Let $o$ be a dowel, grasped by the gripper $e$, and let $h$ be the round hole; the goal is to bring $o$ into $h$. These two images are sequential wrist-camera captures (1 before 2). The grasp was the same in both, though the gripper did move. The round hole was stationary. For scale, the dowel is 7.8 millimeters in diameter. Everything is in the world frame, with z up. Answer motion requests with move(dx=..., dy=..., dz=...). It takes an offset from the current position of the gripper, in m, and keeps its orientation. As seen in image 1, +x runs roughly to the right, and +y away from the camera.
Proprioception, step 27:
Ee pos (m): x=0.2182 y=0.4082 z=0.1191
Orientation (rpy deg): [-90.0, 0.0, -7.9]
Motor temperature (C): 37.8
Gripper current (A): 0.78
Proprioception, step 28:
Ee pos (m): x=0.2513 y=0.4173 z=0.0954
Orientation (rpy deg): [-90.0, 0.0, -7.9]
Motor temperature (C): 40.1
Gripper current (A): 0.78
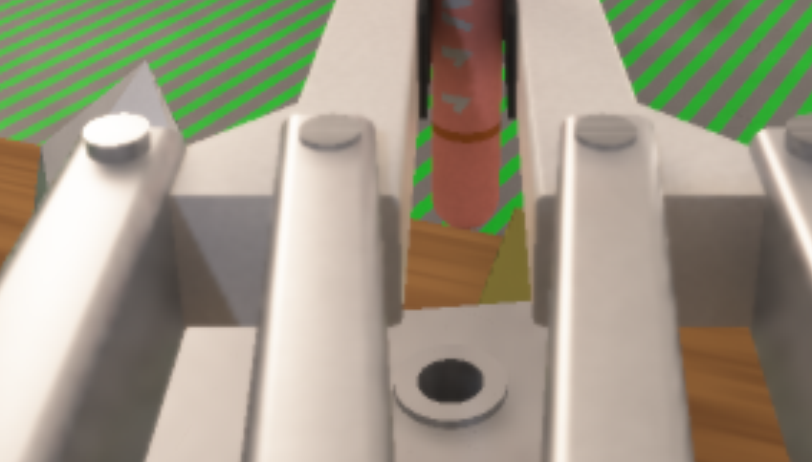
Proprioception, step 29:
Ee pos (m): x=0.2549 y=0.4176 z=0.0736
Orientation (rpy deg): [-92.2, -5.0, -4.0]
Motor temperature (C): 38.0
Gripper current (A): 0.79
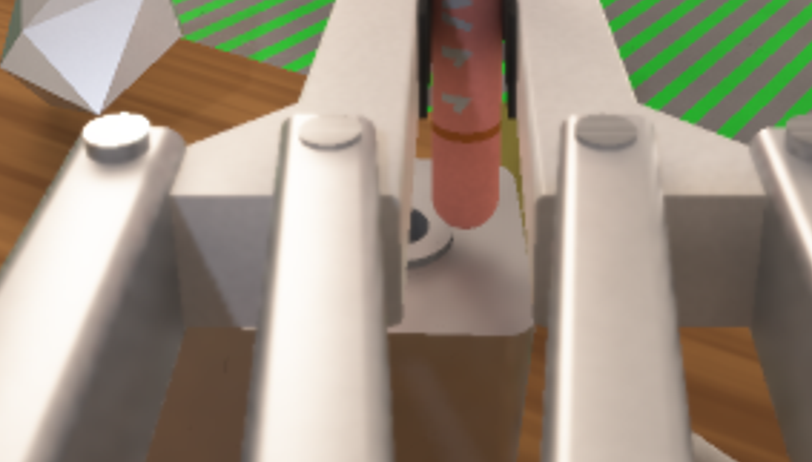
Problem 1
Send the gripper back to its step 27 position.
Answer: move(dx=-0.0367, dy=-0.0094, dz=0.0455)

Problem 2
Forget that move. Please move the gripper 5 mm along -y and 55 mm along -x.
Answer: move(dx=-0.0550, dy=-0.0050, dz=0.0000)
